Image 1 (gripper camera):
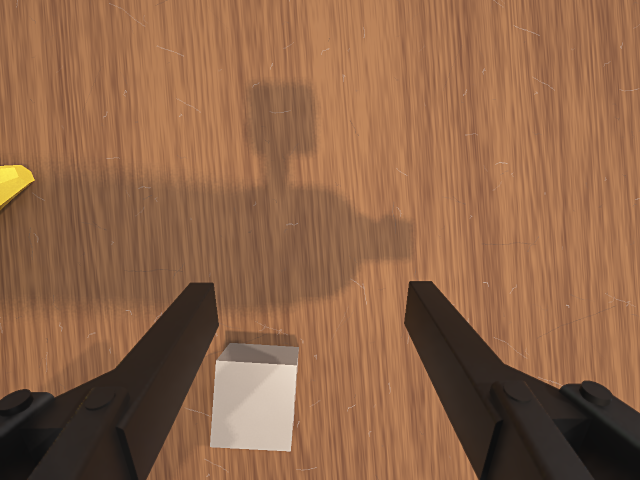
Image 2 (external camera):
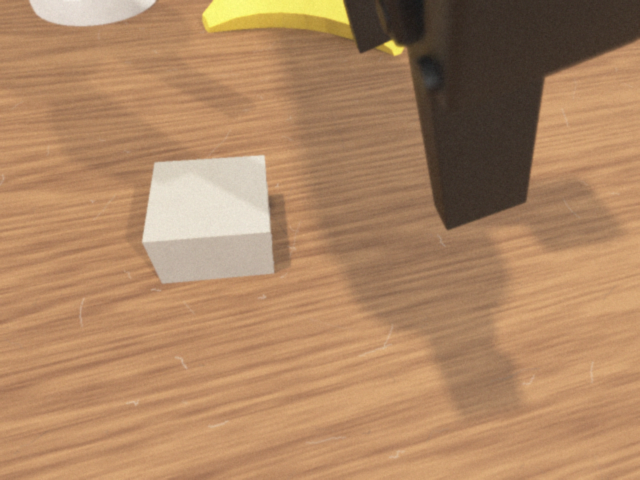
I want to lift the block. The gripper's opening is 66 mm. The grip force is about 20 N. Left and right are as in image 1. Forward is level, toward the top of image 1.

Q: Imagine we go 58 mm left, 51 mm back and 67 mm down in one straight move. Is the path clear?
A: No
